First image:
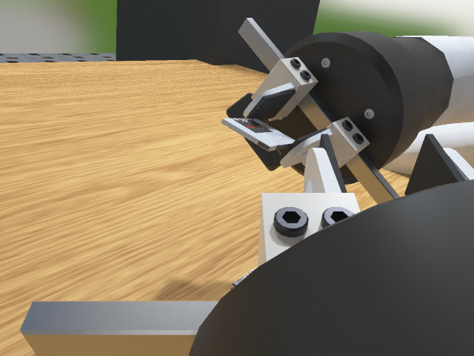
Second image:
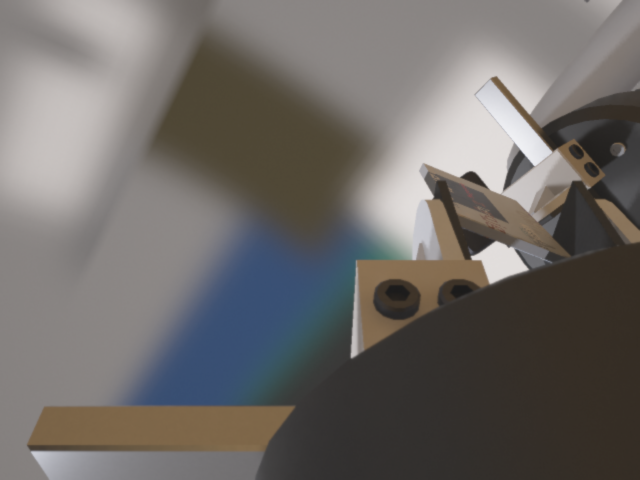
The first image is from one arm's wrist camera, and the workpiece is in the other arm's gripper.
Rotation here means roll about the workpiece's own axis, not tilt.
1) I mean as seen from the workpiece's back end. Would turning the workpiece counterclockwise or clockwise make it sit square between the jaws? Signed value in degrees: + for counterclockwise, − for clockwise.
+22
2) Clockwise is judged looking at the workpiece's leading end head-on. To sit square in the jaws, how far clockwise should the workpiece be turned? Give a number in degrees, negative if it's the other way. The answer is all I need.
+22
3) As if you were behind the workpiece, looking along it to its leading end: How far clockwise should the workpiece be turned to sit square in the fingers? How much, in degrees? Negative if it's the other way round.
-22
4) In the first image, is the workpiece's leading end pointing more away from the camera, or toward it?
Toward
